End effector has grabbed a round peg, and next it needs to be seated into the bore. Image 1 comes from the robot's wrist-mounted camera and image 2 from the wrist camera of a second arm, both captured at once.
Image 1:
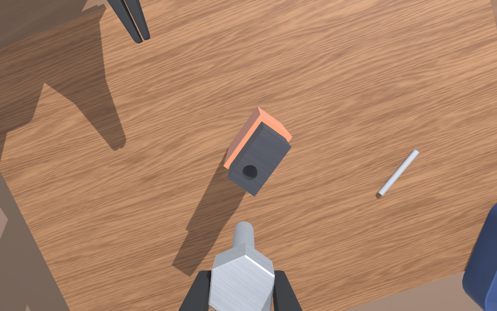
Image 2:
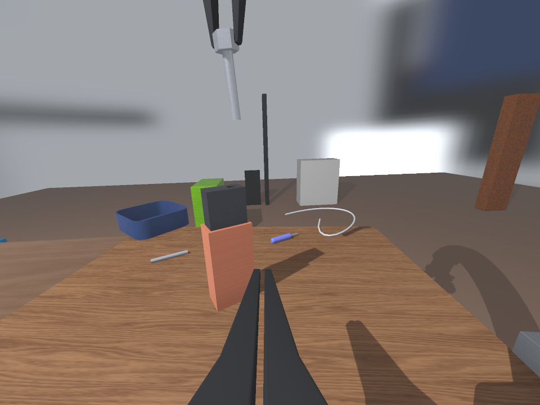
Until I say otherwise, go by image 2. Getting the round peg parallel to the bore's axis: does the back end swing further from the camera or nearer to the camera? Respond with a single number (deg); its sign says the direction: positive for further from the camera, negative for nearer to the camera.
7
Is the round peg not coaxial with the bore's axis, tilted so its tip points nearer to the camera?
no
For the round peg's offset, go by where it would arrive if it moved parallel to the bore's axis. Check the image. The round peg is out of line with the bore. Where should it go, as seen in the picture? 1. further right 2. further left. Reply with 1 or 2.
2
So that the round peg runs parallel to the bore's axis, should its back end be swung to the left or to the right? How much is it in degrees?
4° right
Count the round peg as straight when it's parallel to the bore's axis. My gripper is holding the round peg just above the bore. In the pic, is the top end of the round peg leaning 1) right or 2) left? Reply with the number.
2
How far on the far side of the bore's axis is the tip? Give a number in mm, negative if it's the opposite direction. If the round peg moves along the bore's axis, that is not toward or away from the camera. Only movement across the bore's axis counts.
10.4
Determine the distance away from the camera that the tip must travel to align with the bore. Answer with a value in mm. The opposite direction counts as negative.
-10.4
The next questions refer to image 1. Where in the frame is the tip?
(243, 231)
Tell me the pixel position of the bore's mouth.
(249, 172)
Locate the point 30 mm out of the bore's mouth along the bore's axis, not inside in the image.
(250, 183)
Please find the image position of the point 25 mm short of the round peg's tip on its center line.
(243, 244)
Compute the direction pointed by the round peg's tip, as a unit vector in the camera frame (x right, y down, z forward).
[0.00, -0.06, 1.00]
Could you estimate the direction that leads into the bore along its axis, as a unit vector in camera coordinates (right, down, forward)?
[0.00, -0.19, 0.98]
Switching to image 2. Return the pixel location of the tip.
(236, 120)
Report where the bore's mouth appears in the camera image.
(231, 186)
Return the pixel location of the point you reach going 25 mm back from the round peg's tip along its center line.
(232, 94)
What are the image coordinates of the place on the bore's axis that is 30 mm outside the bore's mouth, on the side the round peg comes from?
(229, 159)
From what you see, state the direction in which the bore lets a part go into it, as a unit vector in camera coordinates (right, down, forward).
[0.03, 0.96, 0.29]
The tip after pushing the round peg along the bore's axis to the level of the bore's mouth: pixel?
(240, 184)
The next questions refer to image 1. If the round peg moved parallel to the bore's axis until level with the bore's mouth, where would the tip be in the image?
(244, 192)
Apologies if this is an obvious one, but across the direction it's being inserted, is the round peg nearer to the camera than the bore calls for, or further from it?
further
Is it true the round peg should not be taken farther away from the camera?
Yes
